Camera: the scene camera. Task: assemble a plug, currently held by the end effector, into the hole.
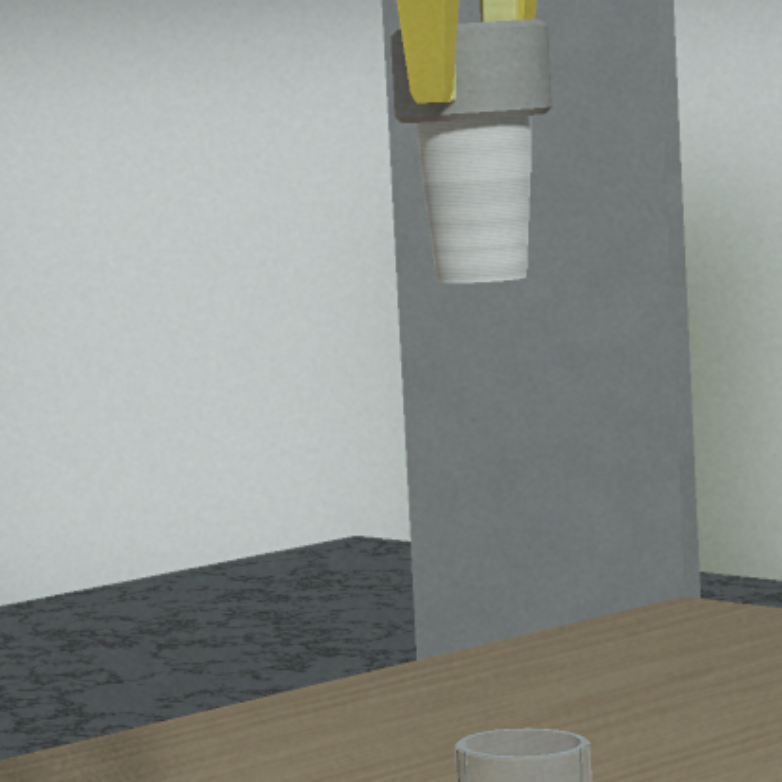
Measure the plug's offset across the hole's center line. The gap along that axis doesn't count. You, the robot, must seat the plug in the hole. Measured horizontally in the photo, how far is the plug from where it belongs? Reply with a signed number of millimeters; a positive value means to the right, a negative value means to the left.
-2.6 mm
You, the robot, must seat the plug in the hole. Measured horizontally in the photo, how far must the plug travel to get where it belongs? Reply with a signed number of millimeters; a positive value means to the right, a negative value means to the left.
+2.6 mm
